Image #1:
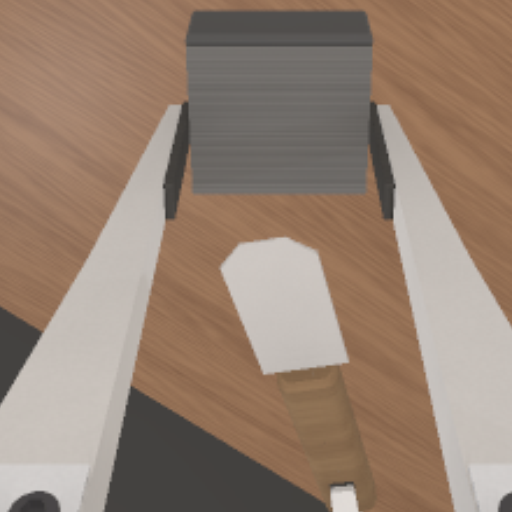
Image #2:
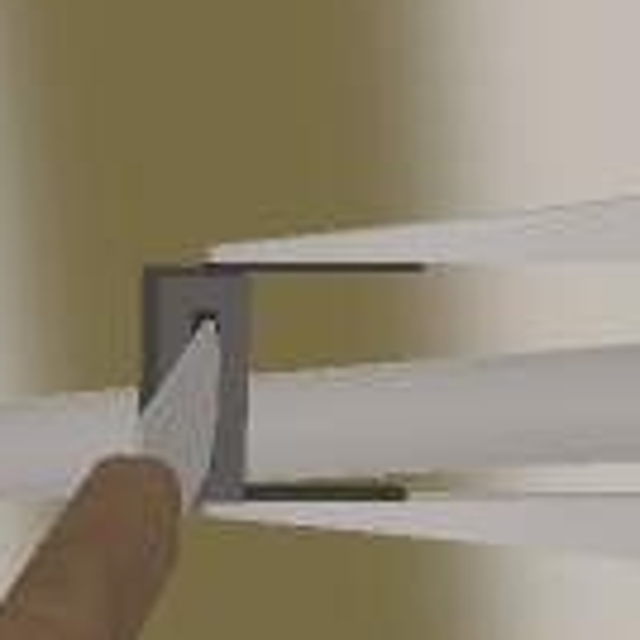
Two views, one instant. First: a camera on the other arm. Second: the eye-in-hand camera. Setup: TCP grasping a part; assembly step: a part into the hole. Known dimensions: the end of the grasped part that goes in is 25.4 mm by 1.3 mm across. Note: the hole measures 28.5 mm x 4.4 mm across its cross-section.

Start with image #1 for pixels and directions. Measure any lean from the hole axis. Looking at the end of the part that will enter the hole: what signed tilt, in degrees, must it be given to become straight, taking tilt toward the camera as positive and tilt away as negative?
-17°

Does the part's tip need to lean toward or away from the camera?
It needs to lean away from the camera.

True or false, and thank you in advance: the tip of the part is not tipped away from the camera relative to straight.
True

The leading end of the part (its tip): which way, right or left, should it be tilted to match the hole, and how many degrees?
Right, 12°

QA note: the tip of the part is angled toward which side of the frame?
Left

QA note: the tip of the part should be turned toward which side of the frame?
Right

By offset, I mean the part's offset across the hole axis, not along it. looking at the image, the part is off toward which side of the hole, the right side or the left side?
the left side

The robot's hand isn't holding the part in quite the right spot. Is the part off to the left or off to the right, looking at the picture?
It's off to the left.

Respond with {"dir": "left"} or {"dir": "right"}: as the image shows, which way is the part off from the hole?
{"dir": "left"}
